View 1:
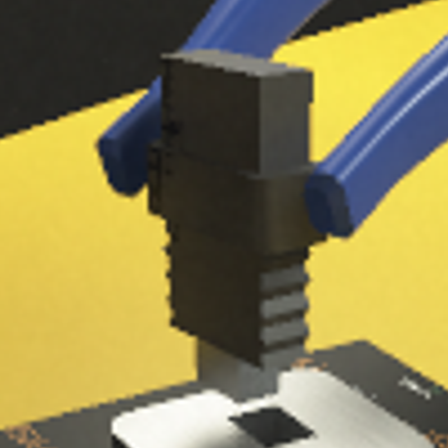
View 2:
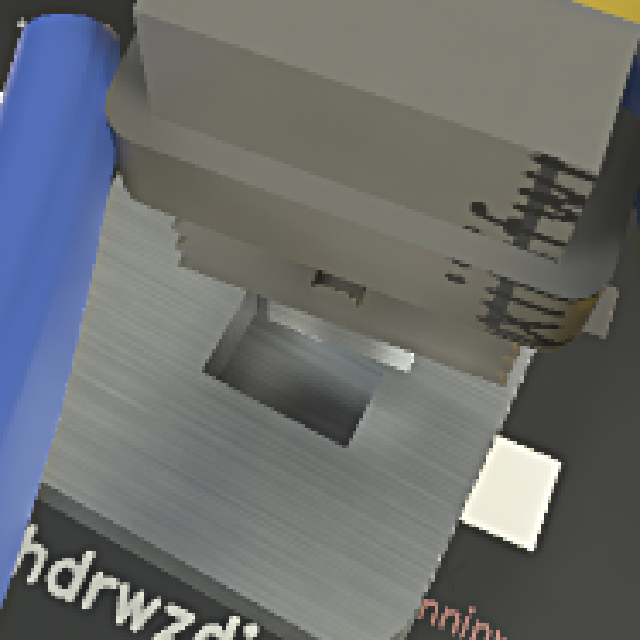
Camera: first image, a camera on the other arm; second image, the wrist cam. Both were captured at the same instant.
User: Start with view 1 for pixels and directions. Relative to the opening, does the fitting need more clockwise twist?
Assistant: Yes.
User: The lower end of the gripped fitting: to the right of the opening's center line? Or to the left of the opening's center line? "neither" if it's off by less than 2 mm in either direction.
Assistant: Left
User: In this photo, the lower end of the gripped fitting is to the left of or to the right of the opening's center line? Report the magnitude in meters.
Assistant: 0.006 m left
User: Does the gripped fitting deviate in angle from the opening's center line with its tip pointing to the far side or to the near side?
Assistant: Near side
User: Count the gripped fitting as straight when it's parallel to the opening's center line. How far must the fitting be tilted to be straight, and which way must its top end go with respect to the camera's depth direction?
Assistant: 3 degrees, top end toward the camera
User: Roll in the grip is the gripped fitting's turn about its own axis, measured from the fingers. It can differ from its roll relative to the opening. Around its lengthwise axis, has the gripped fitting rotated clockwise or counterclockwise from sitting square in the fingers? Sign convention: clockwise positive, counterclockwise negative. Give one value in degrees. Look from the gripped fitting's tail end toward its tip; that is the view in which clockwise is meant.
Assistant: 19
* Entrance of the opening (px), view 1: (271, 426)
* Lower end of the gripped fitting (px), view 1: (237, 388)
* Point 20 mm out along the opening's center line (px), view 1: (268, 332)
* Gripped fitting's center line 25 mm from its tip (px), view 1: (235, 266)
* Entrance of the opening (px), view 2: (299, 360)
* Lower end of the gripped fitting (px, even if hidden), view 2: (353, 304)
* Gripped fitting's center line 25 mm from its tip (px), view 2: (364, 220)
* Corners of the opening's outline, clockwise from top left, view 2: (255, 278), (395, 350), (346, 448), (201, 371)
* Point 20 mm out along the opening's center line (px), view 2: (298, 293)
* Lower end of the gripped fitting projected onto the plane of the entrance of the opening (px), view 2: (351, 331)
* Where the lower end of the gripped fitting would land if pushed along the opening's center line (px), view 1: (239, 426)
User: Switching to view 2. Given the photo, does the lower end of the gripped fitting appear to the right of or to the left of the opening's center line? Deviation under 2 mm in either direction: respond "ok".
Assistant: Right
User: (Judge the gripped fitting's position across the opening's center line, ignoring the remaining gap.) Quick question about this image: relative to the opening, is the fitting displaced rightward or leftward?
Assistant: It's displaced rightward.
